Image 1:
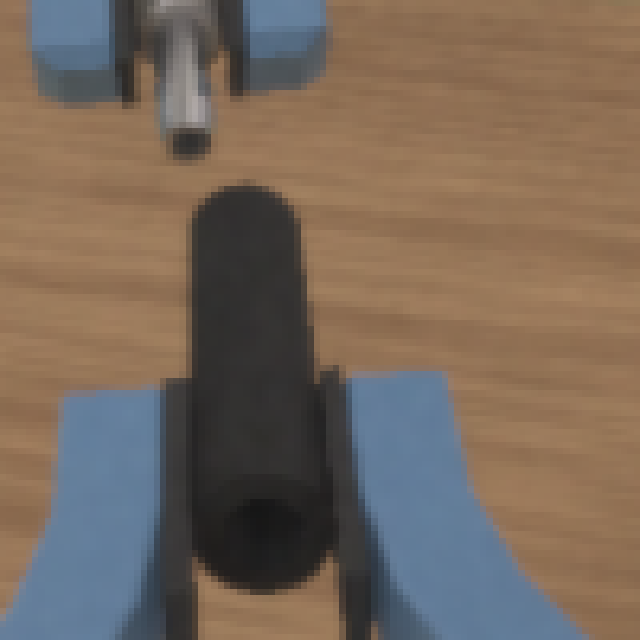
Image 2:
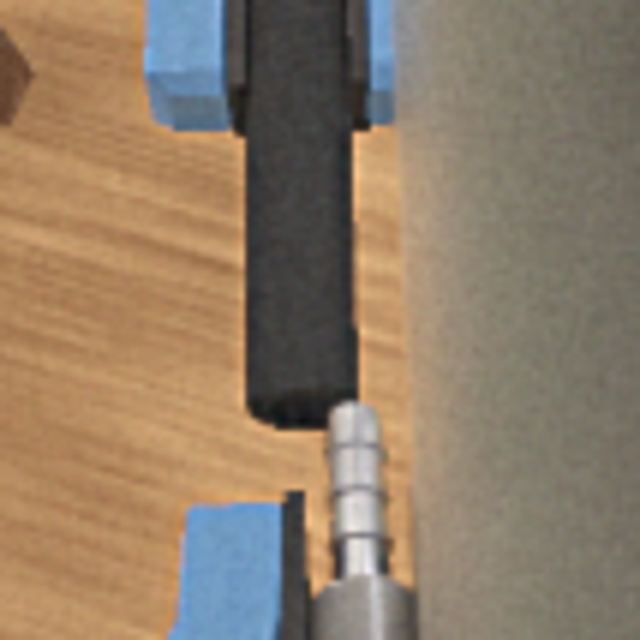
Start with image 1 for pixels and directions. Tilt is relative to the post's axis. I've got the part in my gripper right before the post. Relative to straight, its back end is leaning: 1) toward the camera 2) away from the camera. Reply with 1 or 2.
1
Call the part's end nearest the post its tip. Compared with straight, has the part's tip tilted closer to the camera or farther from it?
Farther from the camera.
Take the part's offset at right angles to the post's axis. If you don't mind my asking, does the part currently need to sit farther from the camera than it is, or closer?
closer
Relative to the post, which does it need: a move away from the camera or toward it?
toward
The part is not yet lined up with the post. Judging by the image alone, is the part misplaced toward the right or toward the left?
Toward the right
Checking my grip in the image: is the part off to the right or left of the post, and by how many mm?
Right, 4.5 mm
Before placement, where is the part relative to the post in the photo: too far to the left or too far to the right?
It's too far to the right.
